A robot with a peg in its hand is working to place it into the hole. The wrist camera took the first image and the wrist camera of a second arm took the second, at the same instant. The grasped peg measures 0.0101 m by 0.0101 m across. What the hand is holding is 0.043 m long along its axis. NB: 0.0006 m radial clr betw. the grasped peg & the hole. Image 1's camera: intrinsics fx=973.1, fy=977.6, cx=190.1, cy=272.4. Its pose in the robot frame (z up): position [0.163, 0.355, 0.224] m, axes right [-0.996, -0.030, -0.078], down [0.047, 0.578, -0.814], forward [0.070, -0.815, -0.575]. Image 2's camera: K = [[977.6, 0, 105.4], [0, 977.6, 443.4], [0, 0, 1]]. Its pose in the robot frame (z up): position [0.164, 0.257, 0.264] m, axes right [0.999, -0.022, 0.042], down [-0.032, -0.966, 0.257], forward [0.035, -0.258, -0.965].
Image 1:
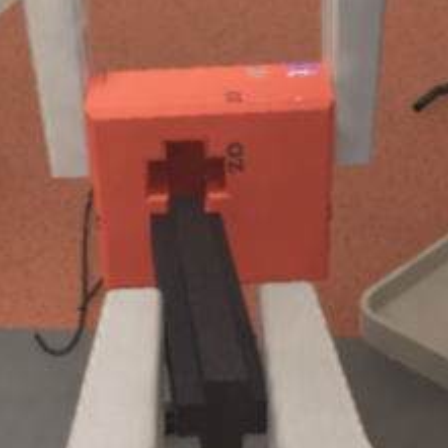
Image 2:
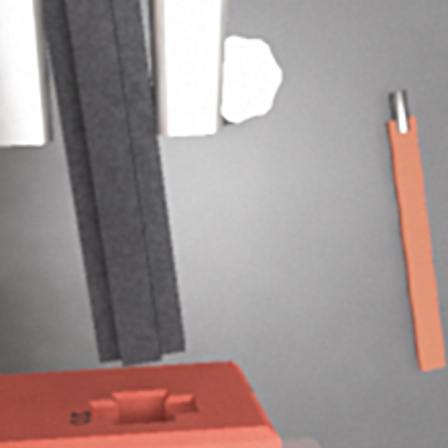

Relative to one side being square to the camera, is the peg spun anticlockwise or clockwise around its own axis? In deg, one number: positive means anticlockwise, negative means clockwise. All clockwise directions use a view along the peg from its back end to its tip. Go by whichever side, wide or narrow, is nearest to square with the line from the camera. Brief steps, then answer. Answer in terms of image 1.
Across its tip, its midline runs from [149, 227] to [219, 225]
Square to the camera, that would run from [150, 233] to [219, 219]
So it's rolled about 12° clockwise
So: -12

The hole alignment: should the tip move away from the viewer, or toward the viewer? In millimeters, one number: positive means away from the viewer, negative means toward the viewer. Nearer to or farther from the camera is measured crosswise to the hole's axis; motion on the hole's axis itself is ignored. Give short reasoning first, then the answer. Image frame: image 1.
Image 1: tip at [184, 226], hole at [187, 178]
Image 2: tip at [143, 352], hole at [142, 406]
Let g be the gap along the axis, d the offset away from image 1's camera, and s the offset to the right in image 1
s ≈ -0.3 mm
In image 1 it looks 6.9 mm out along the axis: 0.43 g + 0.9 d = 6.9
In image 2 it looks 6.4 mm out along the axis: 0.95 g + 0.3 d = 6.4
Solving: g = 5.1 mm, d = 5.2 mm
So: -5.2

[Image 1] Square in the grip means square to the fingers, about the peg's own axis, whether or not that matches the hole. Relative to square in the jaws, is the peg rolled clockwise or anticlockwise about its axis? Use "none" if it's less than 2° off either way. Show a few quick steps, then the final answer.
Across its tip, its midline runs from [149, 227] to [219, 225]
Square in the fingers, that would run from [149, 229] to [219, 223]
So it's rolled about 5° clockwise
So: Clockwise

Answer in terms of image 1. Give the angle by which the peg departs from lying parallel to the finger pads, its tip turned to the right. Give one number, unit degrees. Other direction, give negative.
-5

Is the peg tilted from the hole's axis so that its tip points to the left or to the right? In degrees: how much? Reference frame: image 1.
5° left

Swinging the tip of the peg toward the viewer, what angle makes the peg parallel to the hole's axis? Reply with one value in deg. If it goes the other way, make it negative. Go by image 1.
0
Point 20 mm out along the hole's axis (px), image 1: [187, 245]
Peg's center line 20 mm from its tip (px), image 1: [200, 301]
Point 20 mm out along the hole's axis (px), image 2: [133, 230]
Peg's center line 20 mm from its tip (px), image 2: [117, 180]
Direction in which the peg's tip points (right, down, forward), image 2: [0.15, 0.93, 0.33]
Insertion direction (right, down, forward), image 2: [0.06, 0.94, 0.33]
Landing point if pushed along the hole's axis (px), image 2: [145, 393]
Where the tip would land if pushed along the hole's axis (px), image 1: [184, 210]

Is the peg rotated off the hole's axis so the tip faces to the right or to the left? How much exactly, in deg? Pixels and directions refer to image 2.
5° right
